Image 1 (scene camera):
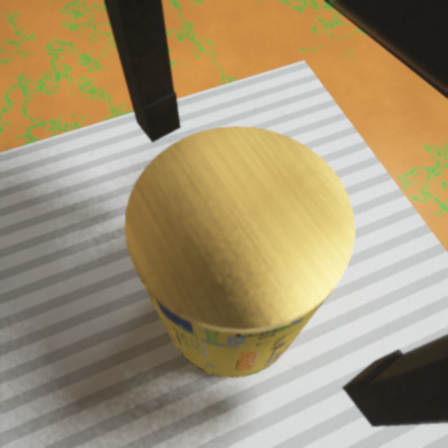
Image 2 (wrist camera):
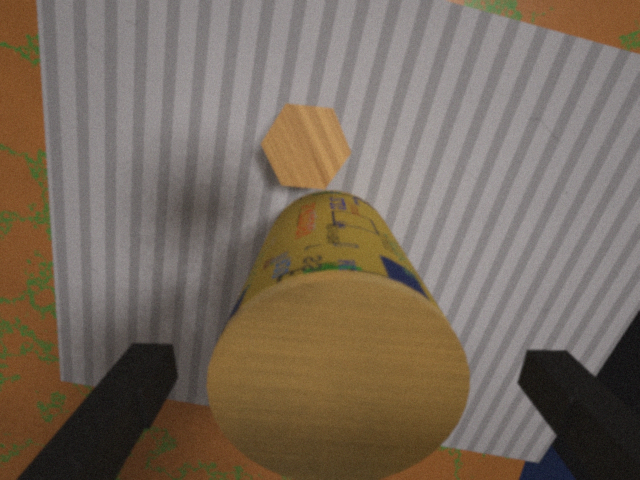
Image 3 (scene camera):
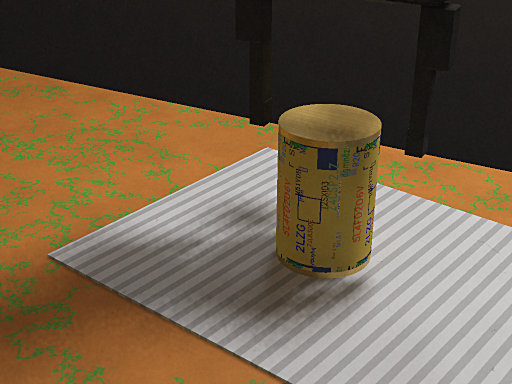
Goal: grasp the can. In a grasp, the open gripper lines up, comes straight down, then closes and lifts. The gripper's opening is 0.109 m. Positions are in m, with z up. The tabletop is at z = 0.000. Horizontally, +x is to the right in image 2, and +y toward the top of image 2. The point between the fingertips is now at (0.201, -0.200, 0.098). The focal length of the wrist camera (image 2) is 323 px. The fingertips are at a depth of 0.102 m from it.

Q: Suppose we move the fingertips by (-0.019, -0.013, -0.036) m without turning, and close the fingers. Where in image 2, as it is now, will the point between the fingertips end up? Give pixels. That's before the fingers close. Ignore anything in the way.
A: (296, 329)

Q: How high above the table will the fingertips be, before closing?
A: 0.062 m

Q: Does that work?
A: Yes
